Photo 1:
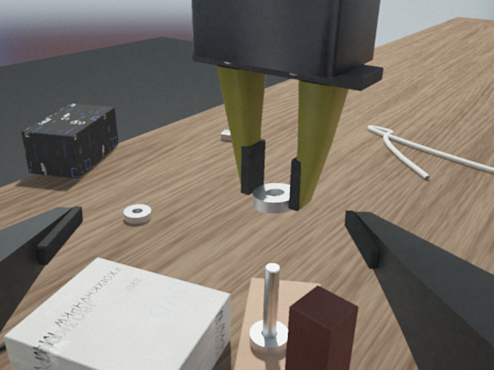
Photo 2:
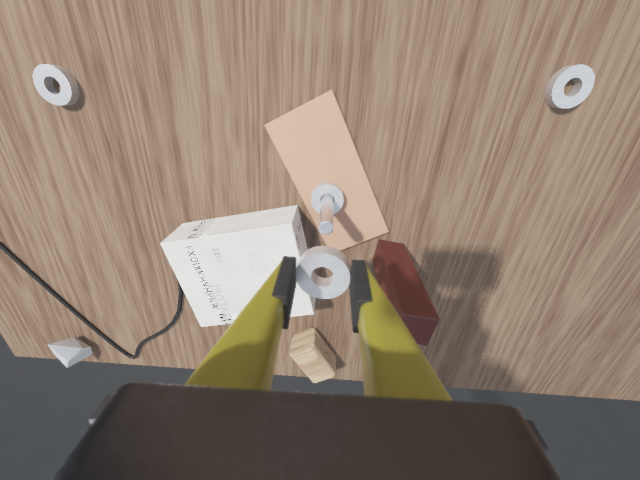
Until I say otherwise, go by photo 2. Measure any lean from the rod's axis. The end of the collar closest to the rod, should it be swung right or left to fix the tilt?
It should be swung left.
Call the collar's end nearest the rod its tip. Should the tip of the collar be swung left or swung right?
It should be swung left.
